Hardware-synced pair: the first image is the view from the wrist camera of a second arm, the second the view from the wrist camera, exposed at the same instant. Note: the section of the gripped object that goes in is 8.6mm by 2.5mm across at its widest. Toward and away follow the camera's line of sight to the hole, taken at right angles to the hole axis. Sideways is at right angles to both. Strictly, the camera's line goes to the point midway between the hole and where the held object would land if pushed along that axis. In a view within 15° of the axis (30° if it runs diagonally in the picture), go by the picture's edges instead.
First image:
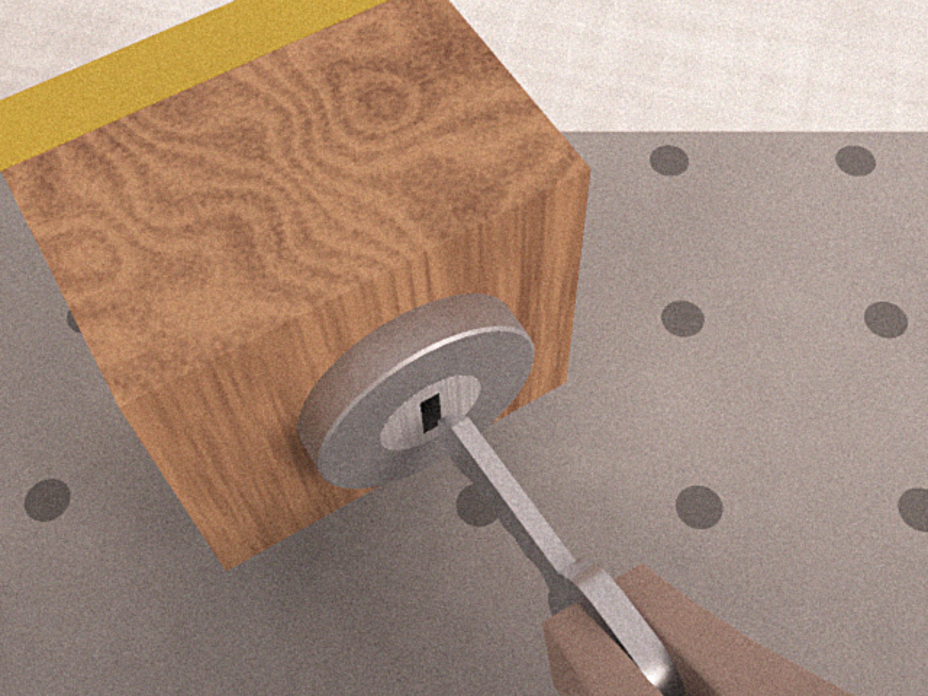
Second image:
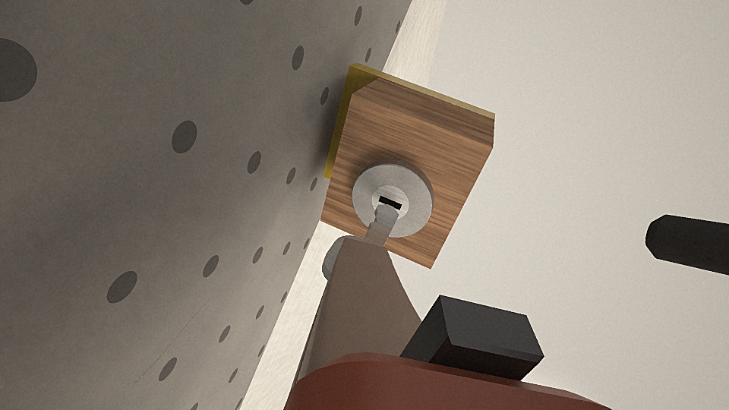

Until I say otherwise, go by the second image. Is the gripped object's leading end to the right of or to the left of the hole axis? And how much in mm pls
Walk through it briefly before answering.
Tip at (389, 208), hole at (390, 202)
Gap along the axis ≈ 2.1 mm
Pushed straight in, it lands at (391, 205)
Its miss has a component of 2.2 px to the right
Scale that way ≈ 2.62 px/mm
Offset = 2.2 / 2.62 = 0.8 mm
Final answer: 0.8 mm right
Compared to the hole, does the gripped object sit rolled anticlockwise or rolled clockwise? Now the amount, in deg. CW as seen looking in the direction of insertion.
3 degrees clockwise
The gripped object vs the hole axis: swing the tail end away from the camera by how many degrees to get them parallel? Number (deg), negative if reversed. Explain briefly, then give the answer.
If it were straight, the gripped object would be seen about 32° from end-on
It's seen about 35° from end-on
Its tail end leans 35 - 32 = 3° further from the camera, so its tip points nearer to the camera
Final answer: -3
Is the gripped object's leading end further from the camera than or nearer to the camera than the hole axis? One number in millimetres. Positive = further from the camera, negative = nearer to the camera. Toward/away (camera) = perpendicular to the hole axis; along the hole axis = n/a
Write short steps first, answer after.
The second image: tip at (389, 208), hole at (390, 202)
The first image: tip at (446, 420), hole at (431, 413)
Let g be the gap along the axis, d the offset away from the second image's camera, and s the offset to the right in the second image
s ≈ 0.8 mm
In the second image it looks 1.9 mm out along the axis: 0.52 g + 0.86 d - 0.01 s = 1.9
In the first image it looks 1.7 mm out along the axis: 0.91 g + 0.13 d - 0.38 s = 1.7
Solving: g = 2.1 mm, d = 1.0 mm
Final answer: 1.0
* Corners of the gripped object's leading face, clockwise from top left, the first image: (437, 420), (454, 410), (454, 420), (437, 429)
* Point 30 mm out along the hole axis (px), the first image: (561, 612)
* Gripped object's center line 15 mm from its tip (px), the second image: (377, 229)
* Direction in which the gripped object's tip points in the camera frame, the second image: [0.33, -0.49, 0.80]
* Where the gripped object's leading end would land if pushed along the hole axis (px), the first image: (437, 407)
